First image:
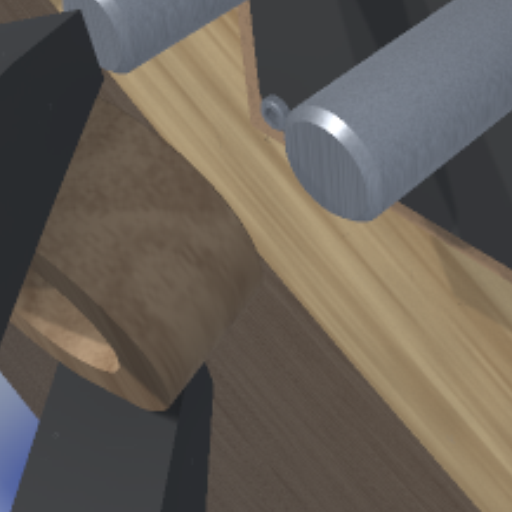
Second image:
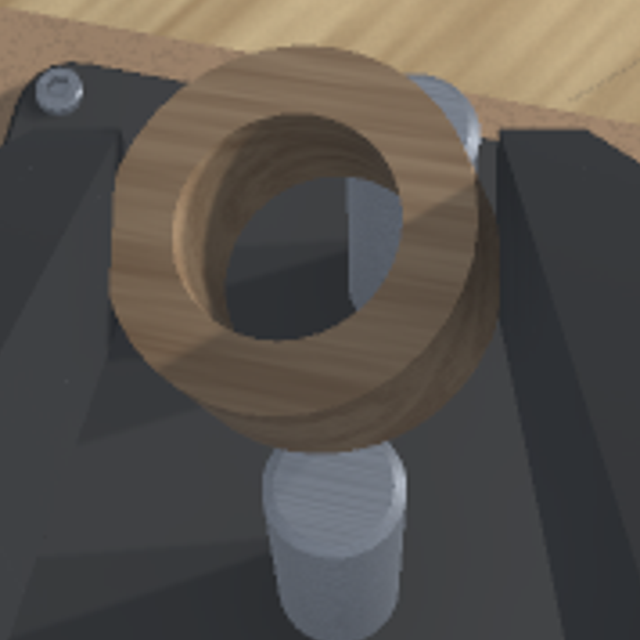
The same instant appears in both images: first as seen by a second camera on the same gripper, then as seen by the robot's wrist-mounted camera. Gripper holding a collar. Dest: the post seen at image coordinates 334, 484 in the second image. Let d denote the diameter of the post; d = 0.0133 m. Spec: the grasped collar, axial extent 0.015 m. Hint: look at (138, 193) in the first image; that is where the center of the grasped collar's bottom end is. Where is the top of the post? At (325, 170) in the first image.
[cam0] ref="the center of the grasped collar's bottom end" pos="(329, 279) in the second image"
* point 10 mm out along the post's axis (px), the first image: (250, 226)
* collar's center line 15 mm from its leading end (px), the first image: (43, 303)
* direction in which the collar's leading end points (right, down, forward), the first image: [0.54, -0.72, 0.45]
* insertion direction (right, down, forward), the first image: [0.67, -0.53, 0.52]
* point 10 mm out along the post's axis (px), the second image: (332, 452)
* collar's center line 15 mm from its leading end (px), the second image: (286, 226)
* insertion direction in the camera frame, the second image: [0.00, 0.48, 0.88]
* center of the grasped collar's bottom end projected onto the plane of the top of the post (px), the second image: (331, 329)
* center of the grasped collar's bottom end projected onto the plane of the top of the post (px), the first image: (225, 133)
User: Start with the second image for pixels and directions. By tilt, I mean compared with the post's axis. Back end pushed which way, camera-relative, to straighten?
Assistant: Away from the camera.
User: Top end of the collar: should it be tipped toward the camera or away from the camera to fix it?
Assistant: away
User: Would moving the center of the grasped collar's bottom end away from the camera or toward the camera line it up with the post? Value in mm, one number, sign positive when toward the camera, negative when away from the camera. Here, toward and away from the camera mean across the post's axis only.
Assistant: 15
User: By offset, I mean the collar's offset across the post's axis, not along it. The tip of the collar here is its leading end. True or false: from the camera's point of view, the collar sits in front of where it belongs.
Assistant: False
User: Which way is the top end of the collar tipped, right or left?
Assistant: It's tipped left.
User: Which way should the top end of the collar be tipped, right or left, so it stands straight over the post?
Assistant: It should be tipped right.
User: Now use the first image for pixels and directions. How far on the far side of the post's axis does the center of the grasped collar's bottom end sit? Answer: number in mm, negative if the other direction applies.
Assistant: 12
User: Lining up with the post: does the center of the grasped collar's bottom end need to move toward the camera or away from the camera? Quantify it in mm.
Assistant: toward, 12 mm
